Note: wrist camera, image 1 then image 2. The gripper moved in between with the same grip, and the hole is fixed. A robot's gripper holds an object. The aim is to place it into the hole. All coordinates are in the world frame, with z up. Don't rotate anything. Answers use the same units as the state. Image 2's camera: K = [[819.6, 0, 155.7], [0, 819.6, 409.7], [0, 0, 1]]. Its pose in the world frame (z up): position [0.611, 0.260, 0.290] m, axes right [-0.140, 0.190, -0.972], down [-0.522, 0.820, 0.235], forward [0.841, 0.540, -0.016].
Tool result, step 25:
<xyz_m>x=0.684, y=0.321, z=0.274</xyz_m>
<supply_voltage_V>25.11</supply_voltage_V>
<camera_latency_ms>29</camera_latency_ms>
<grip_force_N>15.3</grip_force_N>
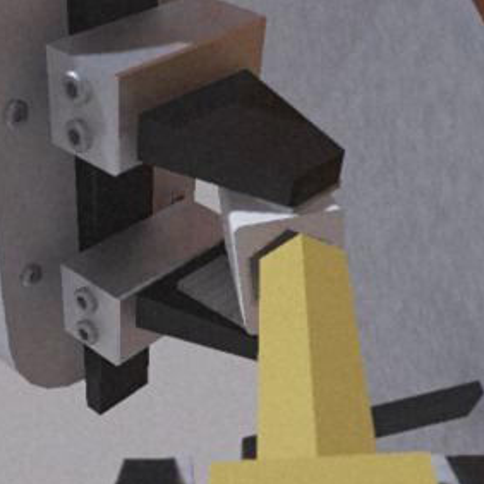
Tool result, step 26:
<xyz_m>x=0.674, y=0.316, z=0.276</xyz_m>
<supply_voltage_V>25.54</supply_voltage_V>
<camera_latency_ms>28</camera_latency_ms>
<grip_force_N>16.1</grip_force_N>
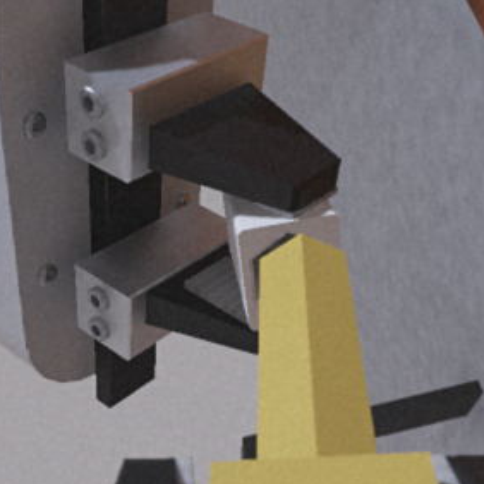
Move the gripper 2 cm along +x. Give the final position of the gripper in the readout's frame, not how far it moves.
x=0.694, y=0.316, z=0.276

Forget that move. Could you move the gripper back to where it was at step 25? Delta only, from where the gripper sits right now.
x=0.010, y=0.005, z=-0.002
